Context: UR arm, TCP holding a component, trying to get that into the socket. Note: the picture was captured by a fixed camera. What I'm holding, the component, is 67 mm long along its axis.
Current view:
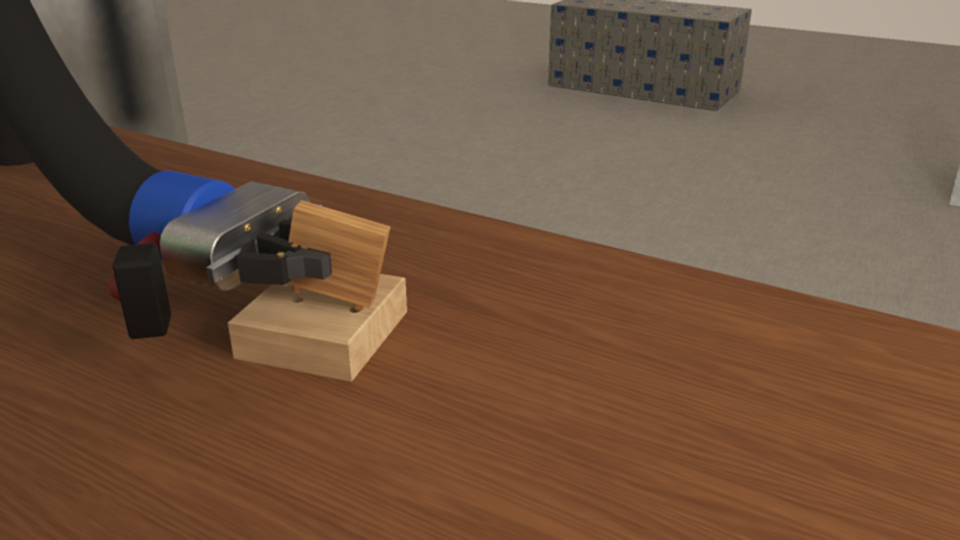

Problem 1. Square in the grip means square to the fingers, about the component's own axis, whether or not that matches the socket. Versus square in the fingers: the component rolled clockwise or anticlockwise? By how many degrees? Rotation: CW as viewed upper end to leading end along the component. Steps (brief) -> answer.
Across its leading end, its midline runs from (292, 288) to (362, 309)
Square in the fingers, that would run from (297, 284) to (358, 315)
So it's rolled about 17° anticlockwise
Final answer: 17° anticlockwise

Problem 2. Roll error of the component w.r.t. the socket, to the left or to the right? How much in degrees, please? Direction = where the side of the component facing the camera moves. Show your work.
Across its leading end, its midline runs from (292, 288) to (362, 309)
Matched to the socket, that would run from (294, 286) to (360, 312)
So it's rolled about 9° to the right
Final answer: 9° right

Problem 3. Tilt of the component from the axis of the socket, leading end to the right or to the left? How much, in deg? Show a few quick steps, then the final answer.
Leading end at (327, 299)
50 mm back along its center line: (338, 238)
If it were straight, that would be at (321, 236)
The difference has a component of 17.1 px to the right
At about 1.48 px/mm, that's 17.1 / 1.48 = 11.6 mm
Its upper end leans asin(11.6 / 50) = 13° that way, so its leading end points to the left
Final answer: 13° left

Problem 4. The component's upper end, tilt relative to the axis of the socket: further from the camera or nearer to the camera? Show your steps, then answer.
If it were straight, the component would be seen about 61° from end-on
It's seen about 57° from end-on
Its upper end leans 61 - 57 = 4° nearer to the camera, so its leading end points further from the camera
Final answer: Nearer
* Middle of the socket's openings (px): (326, 304)
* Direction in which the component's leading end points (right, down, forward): [-0.24, 0.85, 0.47]
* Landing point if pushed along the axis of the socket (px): (328, 307)
